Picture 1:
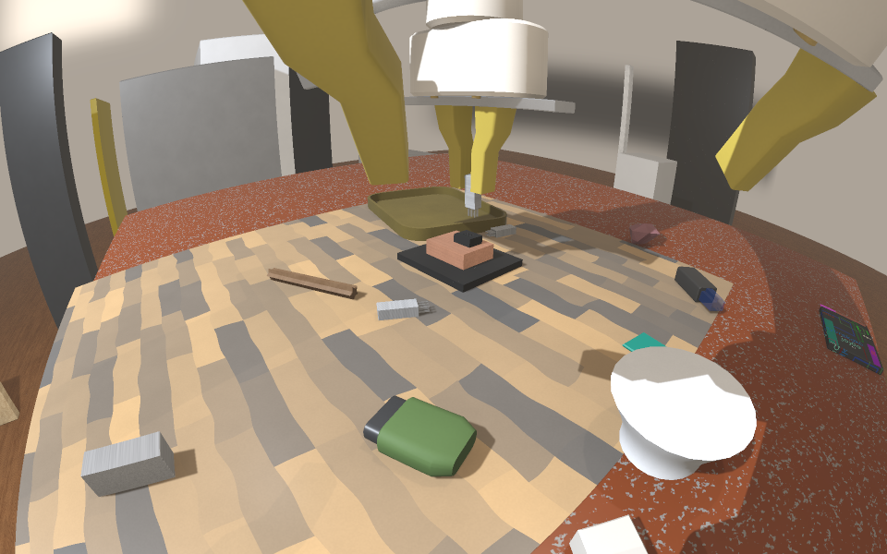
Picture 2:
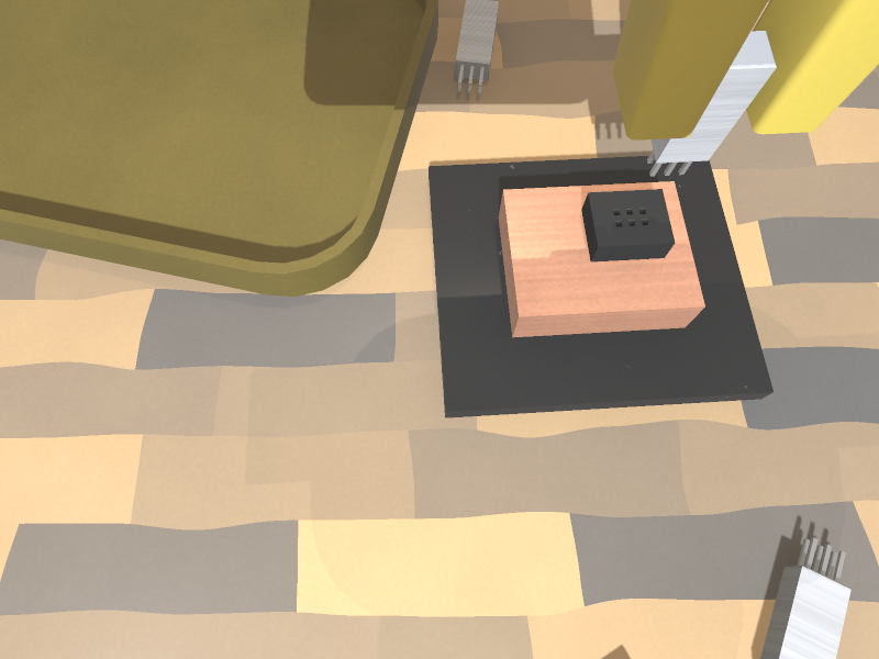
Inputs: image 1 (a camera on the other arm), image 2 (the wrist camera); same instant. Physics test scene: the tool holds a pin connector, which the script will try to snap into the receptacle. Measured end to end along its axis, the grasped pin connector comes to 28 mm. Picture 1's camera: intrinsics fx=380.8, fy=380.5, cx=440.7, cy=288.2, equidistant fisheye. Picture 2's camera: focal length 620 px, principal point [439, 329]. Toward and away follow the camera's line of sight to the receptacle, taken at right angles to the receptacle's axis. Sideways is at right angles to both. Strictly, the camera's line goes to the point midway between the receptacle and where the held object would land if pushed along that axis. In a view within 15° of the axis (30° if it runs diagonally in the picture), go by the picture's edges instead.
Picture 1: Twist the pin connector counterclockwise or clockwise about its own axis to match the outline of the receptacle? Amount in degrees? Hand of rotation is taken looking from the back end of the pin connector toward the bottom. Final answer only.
0°
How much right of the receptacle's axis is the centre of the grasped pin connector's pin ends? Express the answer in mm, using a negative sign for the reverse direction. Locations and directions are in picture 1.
2.8
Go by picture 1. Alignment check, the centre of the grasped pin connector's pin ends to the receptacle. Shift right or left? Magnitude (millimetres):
left, 2.8 mm
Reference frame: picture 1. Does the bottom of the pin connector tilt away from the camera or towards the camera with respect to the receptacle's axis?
away
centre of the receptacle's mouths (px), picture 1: [468, 234]
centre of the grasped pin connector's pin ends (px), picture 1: [473, 216]
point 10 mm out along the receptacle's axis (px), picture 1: [468, 220]
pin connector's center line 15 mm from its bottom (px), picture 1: [472, 194]
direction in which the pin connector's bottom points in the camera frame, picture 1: [0.04, 0.86, 0.51]
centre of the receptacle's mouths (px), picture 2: [630, 217]
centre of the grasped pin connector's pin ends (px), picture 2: [665, 167]
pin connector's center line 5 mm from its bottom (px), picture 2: [676, 150]
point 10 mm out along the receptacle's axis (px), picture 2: [647, 186]
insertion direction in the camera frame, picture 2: [-0.01, 0.38, 0.92]
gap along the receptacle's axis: 13.2 mm
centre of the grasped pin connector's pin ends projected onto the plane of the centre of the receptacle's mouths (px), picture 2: [641, 209]
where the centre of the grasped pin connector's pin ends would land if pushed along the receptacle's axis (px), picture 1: [472, 234]
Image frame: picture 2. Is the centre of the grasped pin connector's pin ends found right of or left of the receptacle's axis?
right
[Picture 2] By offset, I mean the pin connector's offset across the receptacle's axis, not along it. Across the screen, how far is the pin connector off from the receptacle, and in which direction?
1.1 mm to the right
